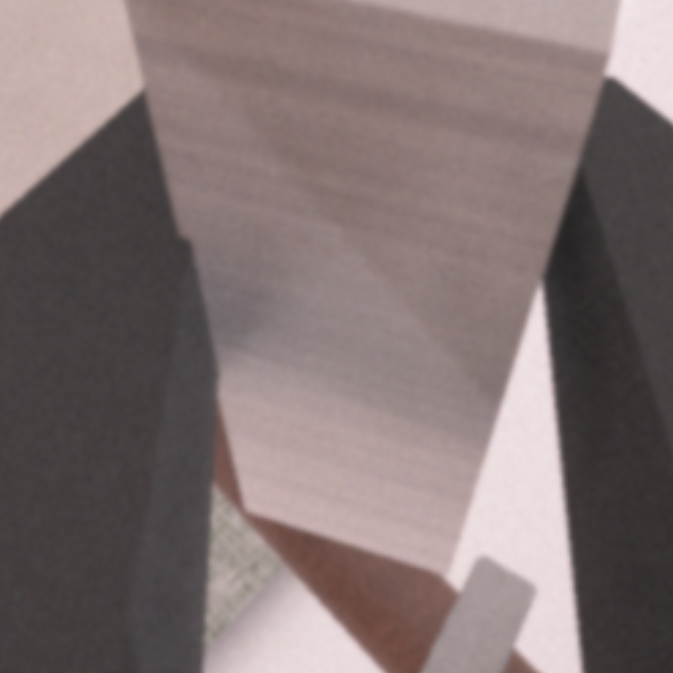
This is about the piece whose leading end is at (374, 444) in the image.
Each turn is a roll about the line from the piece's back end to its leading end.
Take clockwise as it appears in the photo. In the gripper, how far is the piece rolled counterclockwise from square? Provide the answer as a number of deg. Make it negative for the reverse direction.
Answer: -17
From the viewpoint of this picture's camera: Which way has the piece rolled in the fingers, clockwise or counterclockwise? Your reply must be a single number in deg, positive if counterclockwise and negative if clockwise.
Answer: -17
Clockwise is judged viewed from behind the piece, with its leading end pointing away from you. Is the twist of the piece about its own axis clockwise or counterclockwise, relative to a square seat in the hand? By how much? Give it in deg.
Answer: 17° clockwise
